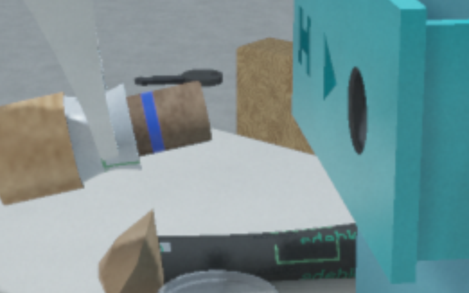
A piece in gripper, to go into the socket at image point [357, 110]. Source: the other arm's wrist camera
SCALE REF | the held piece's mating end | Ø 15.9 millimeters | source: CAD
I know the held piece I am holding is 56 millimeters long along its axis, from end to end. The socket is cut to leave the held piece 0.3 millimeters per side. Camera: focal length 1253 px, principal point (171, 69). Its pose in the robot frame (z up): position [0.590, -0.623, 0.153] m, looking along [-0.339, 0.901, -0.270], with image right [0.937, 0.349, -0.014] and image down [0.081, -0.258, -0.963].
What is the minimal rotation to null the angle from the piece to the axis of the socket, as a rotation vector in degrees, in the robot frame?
[-5, 10, 0]
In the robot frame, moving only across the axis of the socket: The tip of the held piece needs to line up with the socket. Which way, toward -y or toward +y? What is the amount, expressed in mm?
56.3 mm -y
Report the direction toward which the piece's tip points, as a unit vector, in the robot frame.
[0.89, 0.42, 0.19]
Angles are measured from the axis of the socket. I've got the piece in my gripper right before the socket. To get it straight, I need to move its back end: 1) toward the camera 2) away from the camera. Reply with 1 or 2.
1
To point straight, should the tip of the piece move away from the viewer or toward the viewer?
away
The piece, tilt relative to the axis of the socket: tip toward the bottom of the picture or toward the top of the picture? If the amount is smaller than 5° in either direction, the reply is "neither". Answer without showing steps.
up
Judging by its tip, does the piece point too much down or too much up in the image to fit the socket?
up
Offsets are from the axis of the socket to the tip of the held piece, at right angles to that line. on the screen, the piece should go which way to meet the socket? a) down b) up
a
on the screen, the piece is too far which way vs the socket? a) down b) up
b
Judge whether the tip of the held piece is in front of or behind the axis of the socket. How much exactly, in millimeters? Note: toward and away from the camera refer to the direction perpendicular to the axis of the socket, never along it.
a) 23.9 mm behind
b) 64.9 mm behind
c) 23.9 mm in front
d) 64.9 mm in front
b
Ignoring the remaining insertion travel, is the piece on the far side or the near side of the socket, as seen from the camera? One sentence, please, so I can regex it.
It is on the far side.
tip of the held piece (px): (205, 110)
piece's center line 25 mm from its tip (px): (111, 131)
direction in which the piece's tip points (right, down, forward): [0.98, -0.22, 0.02]
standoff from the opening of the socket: 24.7 mm
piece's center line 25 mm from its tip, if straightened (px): (108, 114)
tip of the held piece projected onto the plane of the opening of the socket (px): (300, 106)
